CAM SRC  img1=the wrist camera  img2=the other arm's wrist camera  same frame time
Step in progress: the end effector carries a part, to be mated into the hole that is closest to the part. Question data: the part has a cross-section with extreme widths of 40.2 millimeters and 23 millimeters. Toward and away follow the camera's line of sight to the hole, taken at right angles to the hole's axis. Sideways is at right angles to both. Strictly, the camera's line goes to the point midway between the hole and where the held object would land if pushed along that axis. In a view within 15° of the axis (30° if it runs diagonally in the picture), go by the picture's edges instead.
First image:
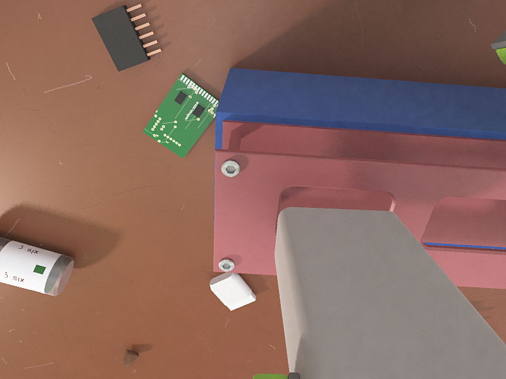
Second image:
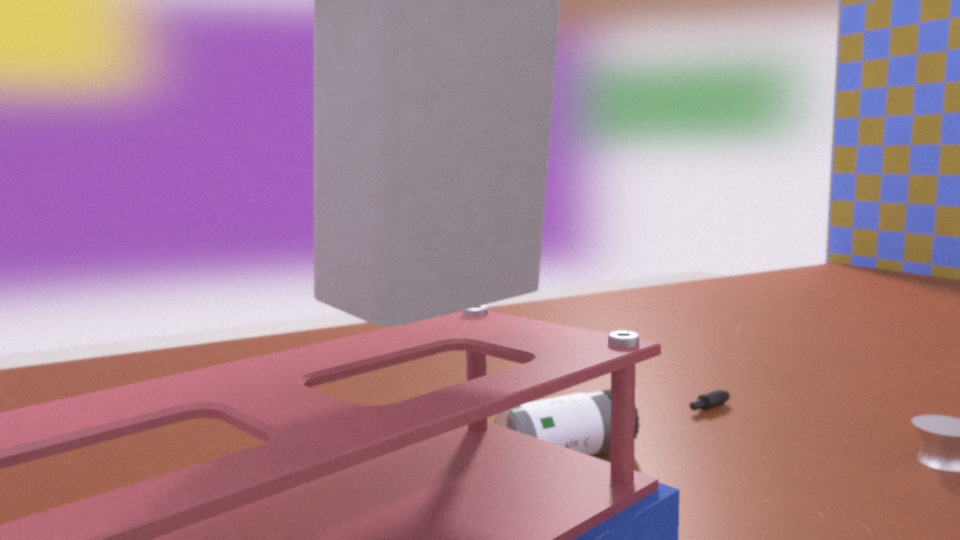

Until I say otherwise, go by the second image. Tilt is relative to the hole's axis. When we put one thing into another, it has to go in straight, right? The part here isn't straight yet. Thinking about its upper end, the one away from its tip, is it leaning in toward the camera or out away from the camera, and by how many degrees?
In toward the camera, 6 degrees.

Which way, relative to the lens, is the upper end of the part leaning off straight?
Toward the lens

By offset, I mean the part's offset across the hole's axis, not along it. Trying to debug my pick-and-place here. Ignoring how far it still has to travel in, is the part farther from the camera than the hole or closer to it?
Farther

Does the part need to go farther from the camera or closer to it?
Closer to the camera, by 1.0 mm.

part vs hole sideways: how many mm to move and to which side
2.2 mm, left

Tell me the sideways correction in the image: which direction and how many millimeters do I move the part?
Left, 2.2 mm

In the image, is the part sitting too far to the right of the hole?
Yes

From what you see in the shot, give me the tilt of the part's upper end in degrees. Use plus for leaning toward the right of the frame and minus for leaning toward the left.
4°
